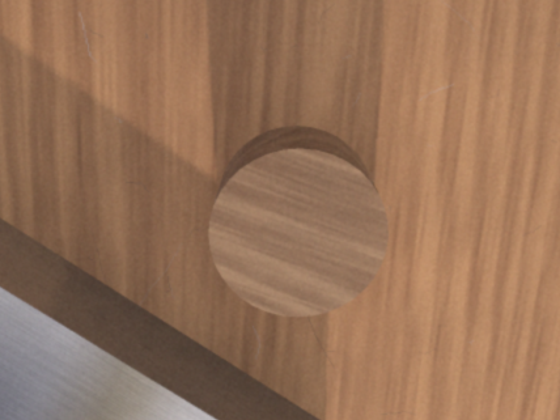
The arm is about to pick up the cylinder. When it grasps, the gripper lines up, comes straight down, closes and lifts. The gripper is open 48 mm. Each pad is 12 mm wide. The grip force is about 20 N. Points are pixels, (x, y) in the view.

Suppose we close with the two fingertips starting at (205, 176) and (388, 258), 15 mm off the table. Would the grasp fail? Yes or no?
No
